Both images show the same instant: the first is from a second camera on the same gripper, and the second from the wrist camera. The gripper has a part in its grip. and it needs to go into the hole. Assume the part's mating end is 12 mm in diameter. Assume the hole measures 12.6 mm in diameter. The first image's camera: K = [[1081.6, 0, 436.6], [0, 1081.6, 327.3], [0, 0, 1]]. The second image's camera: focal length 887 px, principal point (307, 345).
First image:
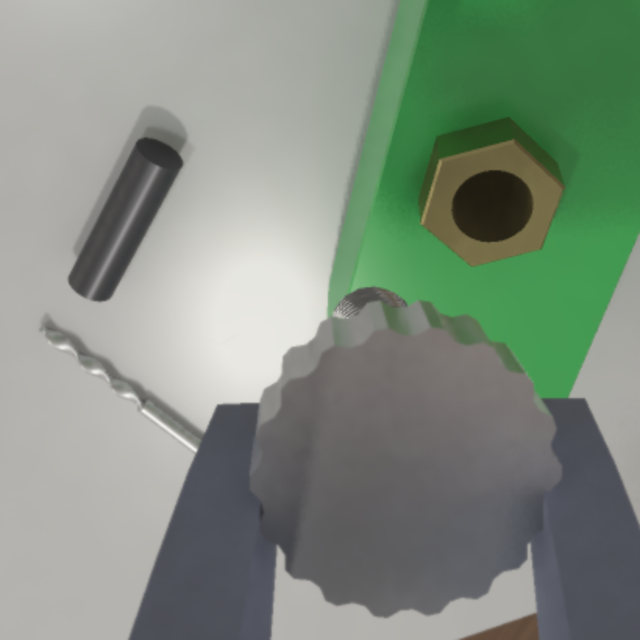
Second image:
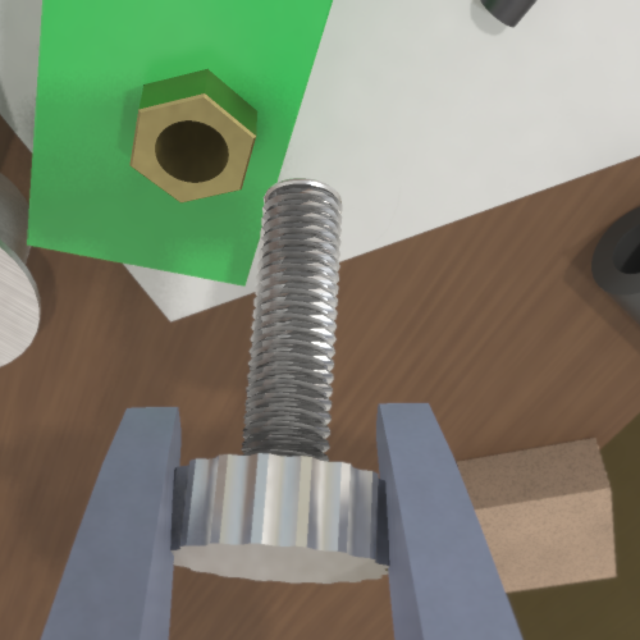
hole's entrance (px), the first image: (492, 207)
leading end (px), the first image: (371, 326)
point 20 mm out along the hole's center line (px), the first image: (506, 278)
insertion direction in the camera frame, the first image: [-0.05, -0.58, 0.81]
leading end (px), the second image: (303, 198)
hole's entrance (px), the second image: (191, 152)
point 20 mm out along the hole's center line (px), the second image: (182, 227)
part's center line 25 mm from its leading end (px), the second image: (292, 353)
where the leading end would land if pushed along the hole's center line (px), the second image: (302, 119)
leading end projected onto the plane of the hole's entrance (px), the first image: (371, 246)

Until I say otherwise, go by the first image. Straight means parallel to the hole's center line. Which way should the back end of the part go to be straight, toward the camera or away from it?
Away from the camera, by 20°.

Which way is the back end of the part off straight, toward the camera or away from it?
Toward the camera, by 20°.

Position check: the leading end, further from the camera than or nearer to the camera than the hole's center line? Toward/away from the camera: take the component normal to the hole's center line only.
further

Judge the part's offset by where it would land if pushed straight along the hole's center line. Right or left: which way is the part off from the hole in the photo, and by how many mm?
Left, 19 mm

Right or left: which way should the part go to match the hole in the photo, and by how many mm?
Right, 19 mm
